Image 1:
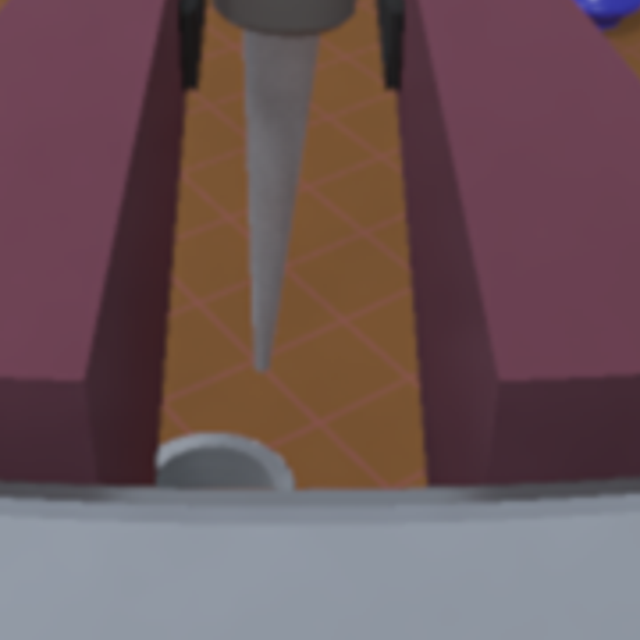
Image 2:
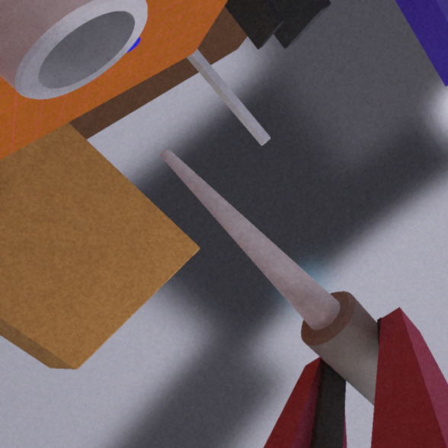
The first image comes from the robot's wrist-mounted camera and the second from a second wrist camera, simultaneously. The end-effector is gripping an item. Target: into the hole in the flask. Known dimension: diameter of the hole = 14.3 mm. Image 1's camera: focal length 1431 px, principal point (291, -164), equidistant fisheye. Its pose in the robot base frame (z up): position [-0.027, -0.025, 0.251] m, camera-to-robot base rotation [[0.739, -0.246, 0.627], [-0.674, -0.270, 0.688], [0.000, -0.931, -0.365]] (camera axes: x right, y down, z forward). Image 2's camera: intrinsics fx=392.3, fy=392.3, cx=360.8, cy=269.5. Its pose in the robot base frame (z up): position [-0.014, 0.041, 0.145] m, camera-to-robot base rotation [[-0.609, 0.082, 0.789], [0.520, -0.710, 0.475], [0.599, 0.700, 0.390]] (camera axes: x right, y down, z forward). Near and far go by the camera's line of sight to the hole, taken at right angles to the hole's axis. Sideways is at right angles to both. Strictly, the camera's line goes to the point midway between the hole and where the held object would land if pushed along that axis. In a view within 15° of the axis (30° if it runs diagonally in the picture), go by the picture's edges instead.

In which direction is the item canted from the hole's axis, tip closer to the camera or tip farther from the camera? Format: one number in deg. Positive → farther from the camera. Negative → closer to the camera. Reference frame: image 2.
-9
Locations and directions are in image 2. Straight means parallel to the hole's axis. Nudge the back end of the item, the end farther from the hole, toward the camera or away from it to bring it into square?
Toward the camera
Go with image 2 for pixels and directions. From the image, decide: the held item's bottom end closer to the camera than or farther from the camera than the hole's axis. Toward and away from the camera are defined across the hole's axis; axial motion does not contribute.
farther
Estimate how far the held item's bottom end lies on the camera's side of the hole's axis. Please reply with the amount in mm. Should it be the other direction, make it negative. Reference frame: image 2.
-9
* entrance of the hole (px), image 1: (211, 488)
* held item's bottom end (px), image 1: (262, 367)
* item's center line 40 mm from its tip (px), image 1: (281, 46)
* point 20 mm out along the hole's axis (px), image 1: (205, 365)
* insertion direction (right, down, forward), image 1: [0.00, 0.93, 0.37]
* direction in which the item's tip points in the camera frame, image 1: [-0.06, 0.97, 0.23]
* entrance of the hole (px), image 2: (89, 51)
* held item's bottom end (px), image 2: (163, 151)
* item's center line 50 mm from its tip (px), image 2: (341, 331)
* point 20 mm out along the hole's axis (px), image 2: (207, 176)
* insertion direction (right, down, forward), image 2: [-0.60, -0.70, -0.39]
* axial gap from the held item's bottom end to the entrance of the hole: 13 mm
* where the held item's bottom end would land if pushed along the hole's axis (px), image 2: (93, 79)
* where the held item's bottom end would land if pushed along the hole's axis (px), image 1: (263, 445)
